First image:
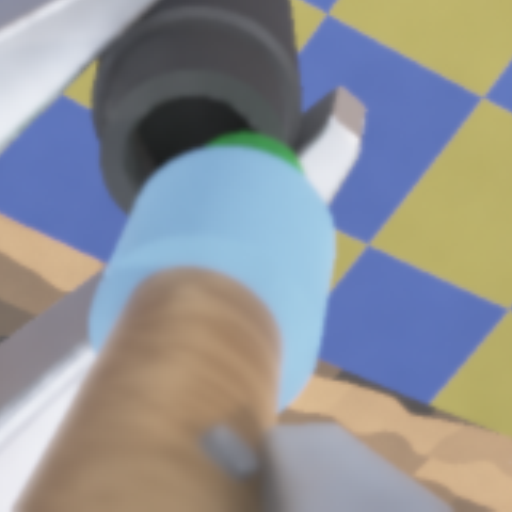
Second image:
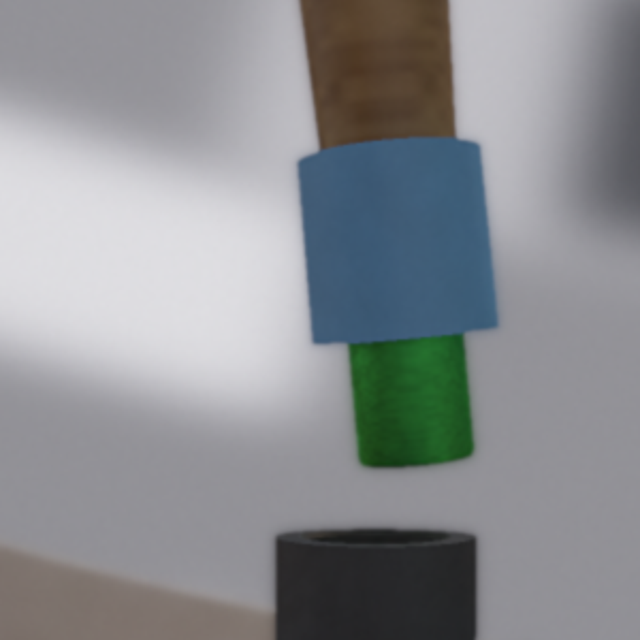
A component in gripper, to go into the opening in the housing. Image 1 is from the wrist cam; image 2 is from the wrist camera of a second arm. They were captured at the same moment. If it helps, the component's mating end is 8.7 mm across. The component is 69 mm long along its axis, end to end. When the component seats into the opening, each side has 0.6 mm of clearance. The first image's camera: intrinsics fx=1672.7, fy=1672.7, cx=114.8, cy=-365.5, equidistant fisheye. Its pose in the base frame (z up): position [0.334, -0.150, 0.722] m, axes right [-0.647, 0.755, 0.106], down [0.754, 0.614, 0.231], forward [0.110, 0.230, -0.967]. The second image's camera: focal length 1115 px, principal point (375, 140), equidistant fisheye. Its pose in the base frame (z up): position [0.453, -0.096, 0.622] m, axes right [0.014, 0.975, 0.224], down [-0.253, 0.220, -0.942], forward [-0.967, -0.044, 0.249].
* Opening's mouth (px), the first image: (193, 157)
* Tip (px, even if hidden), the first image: (248, 185)
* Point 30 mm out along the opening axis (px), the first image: (182, 352)
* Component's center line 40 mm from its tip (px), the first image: (153, 496)
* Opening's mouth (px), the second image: (375, 536)
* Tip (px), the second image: (416, 460)
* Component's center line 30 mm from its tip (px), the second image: (379, 58)
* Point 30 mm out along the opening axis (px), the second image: (376, 123)
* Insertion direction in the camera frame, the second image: [0.00, 0.97, -0.25]
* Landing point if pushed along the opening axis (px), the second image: (416, 532)
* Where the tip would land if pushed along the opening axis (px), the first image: (247, 157)
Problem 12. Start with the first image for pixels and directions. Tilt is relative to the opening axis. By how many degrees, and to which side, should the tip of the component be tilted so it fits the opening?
7.3° to the left
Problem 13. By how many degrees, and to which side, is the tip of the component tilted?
7.3° to the right
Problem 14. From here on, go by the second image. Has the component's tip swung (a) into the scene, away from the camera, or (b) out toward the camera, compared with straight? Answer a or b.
a
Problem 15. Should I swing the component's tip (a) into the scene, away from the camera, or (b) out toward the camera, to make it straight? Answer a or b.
b
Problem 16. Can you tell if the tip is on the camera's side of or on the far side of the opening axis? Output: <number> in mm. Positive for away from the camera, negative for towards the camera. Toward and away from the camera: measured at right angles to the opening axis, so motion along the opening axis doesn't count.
3
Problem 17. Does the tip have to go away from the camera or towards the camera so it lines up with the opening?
Towards
